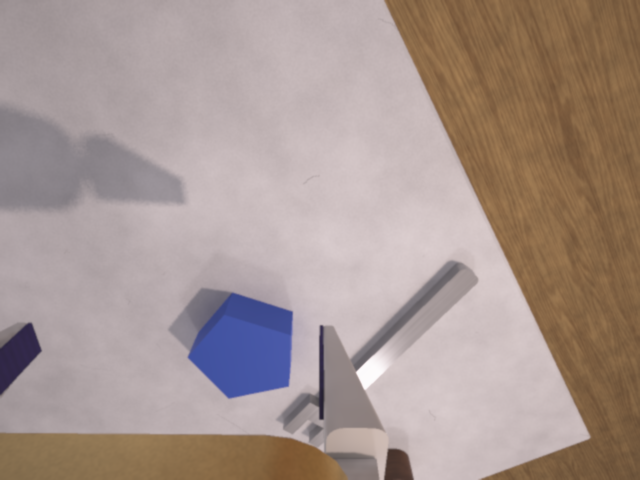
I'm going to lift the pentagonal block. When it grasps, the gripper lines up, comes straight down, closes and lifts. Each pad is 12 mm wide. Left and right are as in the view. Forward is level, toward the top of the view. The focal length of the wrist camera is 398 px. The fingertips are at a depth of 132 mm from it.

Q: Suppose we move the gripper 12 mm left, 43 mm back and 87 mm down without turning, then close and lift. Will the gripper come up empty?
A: Yes.
